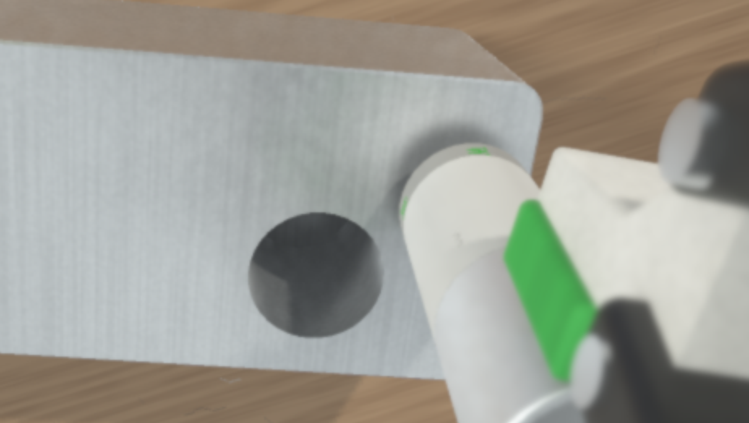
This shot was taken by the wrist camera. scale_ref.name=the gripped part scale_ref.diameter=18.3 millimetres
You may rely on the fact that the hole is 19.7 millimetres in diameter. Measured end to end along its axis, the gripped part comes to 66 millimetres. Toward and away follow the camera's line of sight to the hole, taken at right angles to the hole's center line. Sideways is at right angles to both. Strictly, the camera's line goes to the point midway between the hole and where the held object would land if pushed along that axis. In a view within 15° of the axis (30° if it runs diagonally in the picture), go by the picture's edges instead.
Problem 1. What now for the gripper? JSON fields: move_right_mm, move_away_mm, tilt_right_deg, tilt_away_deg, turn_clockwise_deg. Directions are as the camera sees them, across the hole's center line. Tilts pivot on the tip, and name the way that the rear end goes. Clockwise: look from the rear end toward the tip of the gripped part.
{"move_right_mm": -22.9, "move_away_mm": 3.4, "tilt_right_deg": 3, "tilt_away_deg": 1, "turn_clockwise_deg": 0}
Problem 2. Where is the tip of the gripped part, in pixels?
[466, 208]
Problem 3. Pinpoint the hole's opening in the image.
[316, 277]
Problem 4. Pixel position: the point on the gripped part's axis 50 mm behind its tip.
[554, 390]
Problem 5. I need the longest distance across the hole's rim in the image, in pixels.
136 px
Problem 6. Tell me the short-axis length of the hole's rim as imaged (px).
125 px
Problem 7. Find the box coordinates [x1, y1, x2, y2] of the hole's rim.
[248, 212, 383, 338]
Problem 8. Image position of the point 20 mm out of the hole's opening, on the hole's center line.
[327, 338]
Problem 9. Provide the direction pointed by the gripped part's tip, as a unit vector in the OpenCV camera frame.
[0.01, -0.45, 0.90]
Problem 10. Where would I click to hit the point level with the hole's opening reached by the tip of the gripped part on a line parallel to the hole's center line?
[459, 196]
